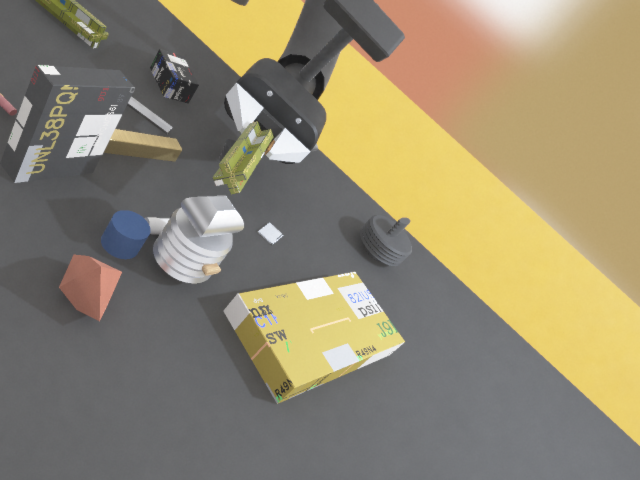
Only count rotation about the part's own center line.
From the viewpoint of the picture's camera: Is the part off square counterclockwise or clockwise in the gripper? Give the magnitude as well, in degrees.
31° clockwise
